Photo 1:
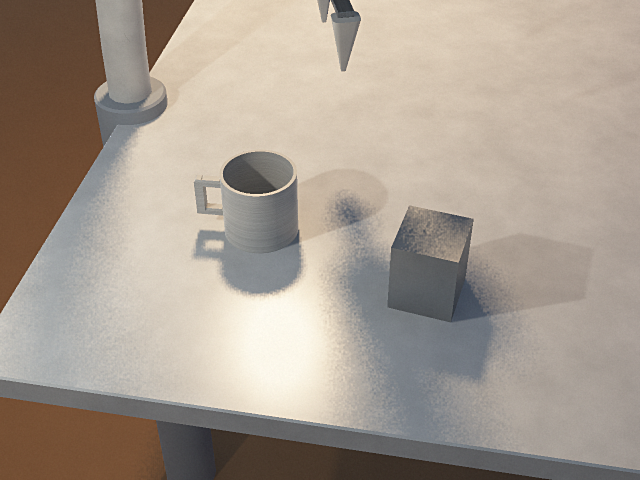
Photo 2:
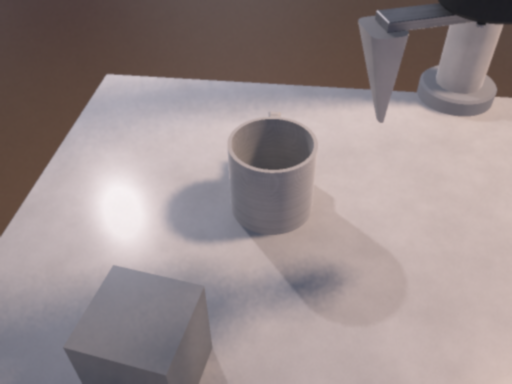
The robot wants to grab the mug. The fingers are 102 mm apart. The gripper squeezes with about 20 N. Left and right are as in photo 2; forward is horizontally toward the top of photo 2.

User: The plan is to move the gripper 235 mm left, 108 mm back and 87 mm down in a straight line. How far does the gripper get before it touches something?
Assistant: About 251 mm
